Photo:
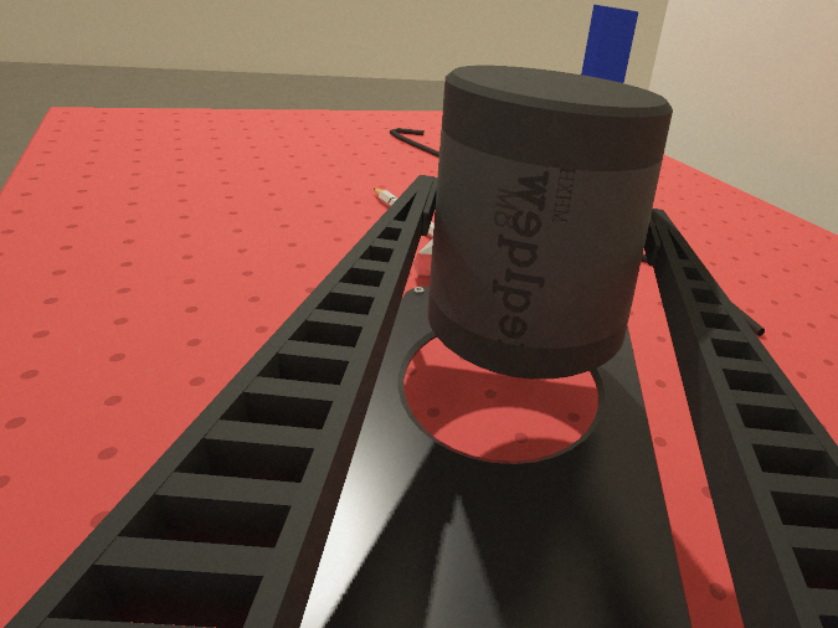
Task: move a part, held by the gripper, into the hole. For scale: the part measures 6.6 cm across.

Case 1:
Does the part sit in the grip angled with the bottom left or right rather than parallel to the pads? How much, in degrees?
Right, 1.9°

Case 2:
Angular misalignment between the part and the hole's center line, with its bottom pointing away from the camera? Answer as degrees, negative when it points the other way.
-1.8

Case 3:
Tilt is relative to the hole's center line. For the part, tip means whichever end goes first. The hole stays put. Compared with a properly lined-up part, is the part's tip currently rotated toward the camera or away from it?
The tip is rotated 1.8° toward the camera.

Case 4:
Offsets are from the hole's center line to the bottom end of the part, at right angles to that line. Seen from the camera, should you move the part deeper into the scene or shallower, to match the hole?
Shallower

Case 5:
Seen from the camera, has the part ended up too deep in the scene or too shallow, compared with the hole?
Too deep
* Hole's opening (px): (503, 377)
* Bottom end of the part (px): (527, 318)
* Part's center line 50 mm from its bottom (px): (547, 178)
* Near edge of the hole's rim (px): (489, 456)
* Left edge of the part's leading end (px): (436, 305)
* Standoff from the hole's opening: 23 mm
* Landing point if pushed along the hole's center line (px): (517, 373)
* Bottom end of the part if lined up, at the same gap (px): (513, 321)
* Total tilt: 2.3°
